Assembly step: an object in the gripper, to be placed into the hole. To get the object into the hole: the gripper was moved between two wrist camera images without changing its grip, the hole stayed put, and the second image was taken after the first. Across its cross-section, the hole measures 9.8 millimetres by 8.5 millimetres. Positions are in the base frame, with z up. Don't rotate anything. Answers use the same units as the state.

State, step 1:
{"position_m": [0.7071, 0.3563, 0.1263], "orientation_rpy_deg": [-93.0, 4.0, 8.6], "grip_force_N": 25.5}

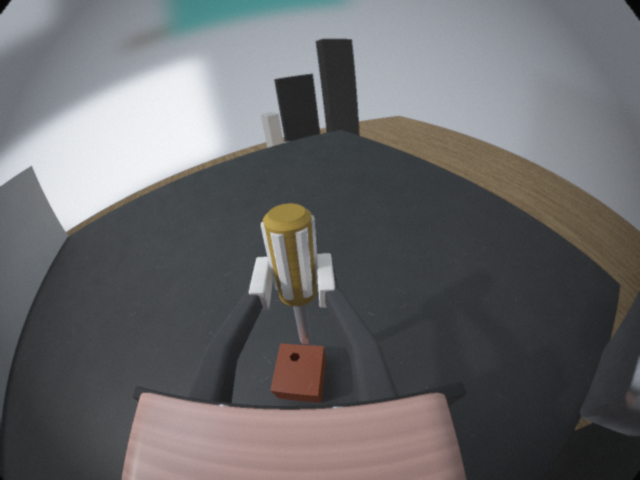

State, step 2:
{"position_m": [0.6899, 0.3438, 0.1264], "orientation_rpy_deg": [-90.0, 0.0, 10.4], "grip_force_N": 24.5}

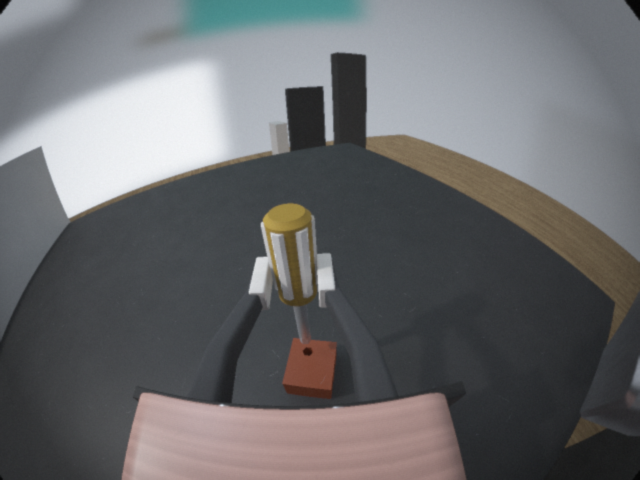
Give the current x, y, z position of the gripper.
[0.6899, 0.3438, 0.1264]

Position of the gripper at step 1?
[0.7071, 0.3563, 0.1263]

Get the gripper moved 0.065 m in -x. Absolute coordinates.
[0.6249, 0.3438, 0.1264]
